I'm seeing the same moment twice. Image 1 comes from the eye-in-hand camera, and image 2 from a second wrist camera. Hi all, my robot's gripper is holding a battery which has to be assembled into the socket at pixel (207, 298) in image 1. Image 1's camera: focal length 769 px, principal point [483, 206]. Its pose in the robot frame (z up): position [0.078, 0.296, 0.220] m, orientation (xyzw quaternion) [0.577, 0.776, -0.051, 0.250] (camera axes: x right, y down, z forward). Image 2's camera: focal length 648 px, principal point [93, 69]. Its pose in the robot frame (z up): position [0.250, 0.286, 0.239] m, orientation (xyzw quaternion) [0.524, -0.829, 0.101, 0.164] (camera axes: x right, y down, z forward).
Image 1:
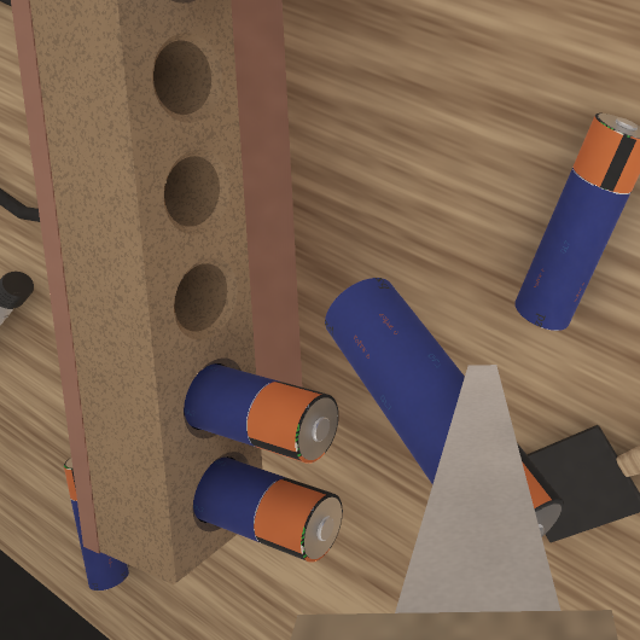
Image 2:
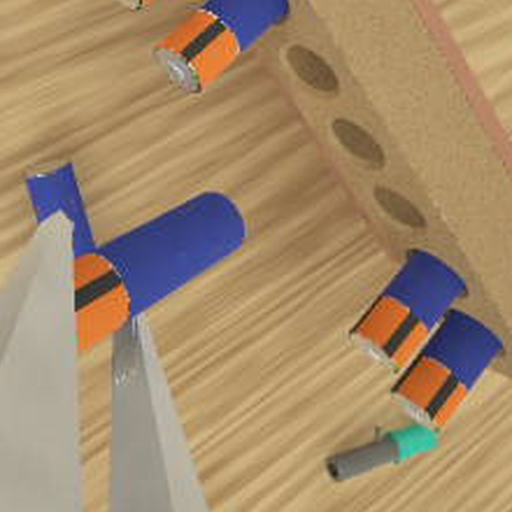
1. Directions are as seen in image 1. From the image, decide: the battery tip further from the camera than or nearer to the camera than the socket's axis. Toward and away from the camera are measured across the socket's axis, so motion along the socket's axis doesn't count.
Nearer
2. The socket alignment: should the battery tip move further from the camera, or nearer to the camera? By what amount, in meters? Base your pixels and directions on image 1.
Further, 0.0106 m
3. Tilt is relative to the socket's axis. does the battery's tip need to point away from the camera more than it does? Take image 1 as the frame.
no
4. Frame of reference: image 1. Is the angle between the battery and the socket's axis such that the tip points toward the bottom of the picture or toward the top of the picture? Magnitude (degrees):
Up, 33°
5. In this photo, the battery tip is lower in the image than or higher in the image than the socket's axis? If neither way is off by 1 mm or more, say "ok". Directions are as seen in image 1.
Higher
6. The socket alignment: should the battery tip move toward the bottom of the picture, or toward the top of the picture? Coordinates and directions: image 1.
Down
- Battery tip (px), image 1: [359, 306]
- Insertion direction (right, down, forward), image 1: [-0.89, -0.11, 0.43]
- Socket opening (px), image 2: [308, 72]
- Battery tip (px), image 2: [218, 221]
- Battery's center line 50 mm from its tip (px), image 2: [95, 294]
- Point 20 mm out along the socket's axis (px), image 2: [267, 112]
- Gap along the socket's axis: 0.0566 m
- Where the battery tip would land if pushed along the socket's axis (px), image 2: [338, 97]
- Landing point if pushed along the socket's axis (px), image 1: [185, 270]
